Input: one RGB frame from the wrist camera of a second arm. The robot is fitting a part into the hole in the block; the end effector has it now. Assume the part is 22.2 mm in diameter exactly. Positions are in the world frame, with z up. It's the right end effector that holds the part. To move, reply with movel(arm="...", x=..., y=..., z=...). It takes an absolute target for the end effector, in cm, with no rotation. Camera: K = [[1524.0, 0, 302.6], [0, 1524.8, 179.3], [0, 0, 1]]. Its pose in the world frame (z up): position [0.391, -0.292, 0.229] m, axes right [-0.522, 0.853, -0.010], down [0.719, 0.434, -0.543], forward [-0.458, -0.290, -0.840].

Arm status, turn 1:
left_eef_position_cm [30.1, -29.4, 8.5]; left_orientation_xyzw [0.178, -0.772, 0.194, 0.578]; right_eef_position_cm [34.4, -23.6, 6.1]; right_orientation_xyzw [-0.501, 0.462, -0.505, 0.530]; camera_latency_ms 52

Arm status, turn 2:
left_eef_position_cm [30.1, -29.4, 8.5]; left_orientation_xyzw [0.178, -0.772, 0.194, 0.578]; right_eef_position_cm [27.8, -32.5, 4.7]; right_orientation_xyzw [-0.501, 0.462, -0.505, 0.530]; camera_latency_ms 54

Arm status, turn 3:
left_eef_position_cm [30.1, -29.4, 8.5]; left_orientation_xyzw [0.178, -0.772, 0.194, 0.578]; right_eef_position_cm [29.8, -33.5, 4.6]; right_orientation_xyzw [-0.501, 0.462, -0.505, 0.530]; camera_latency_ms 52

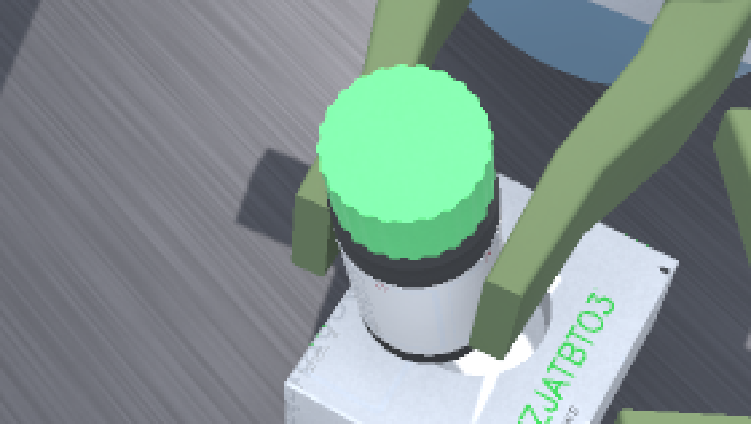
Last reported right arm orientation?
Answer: [-0.501, 0.462, -0.505, 0.530]
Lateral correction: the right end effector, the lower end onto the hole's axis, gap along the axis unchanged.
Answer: movel(arm="right", x=29.4, y=-33.0, z=4.6)
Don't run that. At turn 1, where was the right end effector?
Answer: [34.4, -23.6, 6.1]
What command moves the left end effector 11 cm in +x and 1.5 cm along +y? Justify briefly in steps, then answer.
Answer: Now at [30.1, -29.4, 8.5]
Move by [11.0, 1.5, 0.0]
x: 30.1 + 11.0 = 41.1
y: -29.4 + 1.5 = -27.9
z: 8.5 + 0.0 = 8.5
So: movel(arm="left", x=41.1, y=-27.9, z=8.5)
